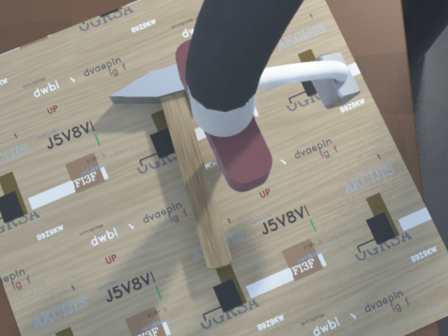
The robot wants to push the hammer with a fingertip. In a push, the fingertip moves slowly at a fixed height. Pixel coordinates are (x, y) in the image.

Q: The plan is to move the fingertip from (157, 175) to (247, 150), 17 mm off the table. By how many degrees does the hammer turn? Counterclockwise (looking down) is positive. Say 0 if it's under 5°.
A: 43

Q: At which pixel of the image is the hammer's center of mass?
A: (174, 92)

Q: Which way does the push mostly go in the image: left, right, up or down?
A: right
